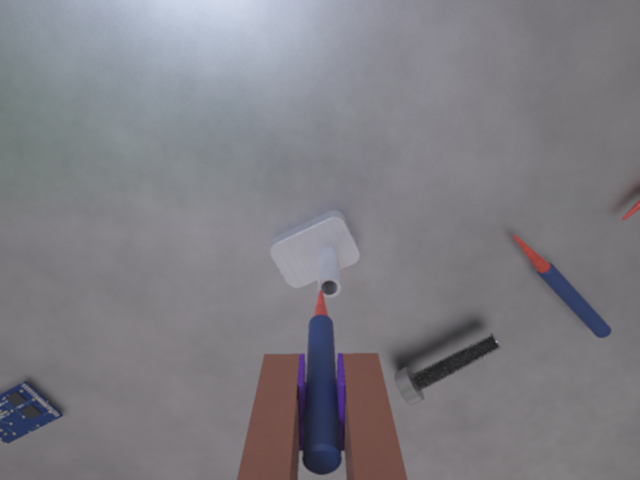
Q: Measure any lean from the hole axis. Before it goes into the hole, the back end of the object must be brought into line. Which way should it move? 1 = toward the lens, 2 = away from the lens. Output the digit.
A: 2

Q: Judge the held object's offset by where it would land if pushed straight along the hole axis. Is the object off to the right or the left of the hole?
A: It's off to the left.

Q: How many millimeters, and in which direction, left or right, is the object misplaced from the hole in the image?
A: 4.2 mm, left

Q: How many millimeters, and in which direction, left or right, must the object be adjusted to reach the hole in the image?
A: 4.2 mm, right
